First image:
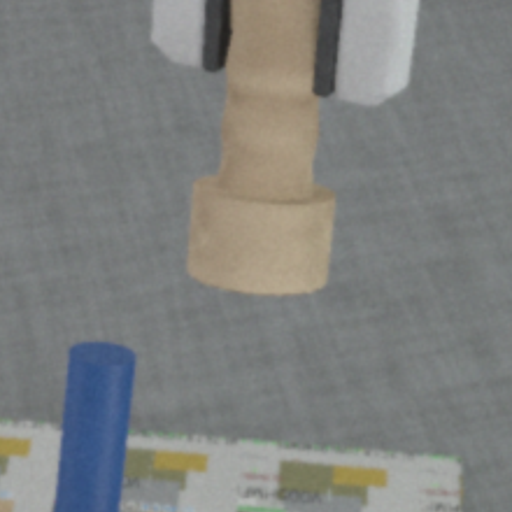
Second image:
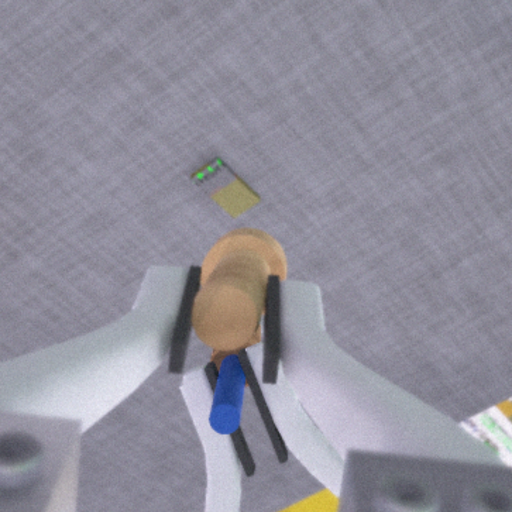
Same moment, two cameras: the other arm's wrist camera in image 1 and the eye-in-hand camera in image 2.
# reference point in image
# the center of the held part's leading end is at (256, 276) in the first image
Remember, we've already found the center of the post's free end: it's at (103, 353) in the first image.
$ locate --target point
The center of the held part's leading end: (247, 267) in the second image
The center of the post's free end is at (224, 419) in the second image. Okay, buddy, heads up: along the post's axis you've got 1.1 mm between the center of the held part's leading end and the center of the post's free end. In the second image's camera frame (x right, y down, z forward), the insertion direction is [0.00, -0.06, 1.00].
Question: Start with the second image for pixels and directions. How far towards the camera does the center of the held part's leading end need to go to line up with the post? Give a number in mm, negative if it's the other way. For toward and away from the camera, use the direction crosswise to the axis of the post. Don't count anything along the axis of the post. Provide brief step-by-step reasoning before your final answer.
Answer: The second image: leading end at (247, 267), post at (224, 419)
The first image: leading end at (256, 276), post at (103, 353)
Let g be the gap along the axis, d the offset away from the second image's camera, and s the offset to the right in the second image
s ≈ -1.0 mm
In the second image it looks -29.3 mm out along the axis: 0.37 g + 0.93 d + 0.01 s = -29.3
In the first image it looks 10.5 mm out along the axis: 0.94 g - 0.29 d - 0.19 s = 10.5
Solving: g = 1.1 mm, d = -31.9 mm
Final answer: -31.9
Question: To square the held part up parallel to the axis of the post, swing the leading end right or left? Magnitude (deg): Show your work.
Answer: Leading end at (247, 267)
30 mm back along its center line: (231, 302)
If it were straight, that would be at (240, 303)
The difference has a component of 8.8 px left
At about 6.09 px/mm, that's 8.8 / 6.09 = 1.4 mm
Its back end leans asin(1.4 / 30) = 3° that way, so its leading end points right
Final answer: 3° left
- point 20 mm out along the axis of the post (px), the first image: (124, 146)
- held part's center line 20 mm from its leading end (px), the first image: (272, 101)
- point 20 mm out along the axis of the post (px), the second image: (217, 461)
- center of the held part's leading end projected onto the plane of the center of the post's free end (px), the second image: (247, 265)
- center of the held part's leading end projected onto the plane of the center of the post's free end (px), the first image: (255, 285)
